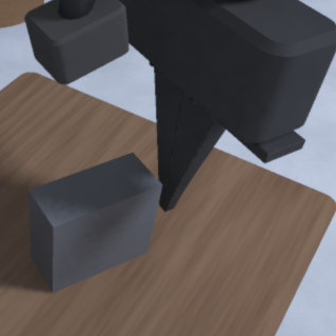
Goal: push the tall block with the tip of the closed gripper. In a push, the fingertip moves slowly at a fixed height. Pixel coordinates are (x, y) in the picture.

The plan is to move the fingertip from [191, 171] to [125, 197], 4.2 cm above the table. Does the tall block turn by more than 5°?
No.
